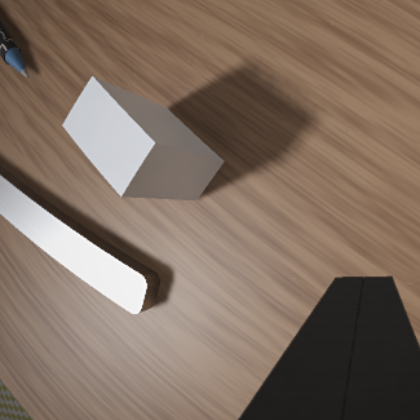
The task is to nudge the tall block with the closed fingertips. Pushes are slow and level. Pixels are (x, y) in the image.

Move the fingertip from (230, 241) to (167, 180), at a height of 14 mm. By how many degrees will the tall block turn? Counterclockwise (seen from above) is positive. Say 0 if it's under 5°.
-21
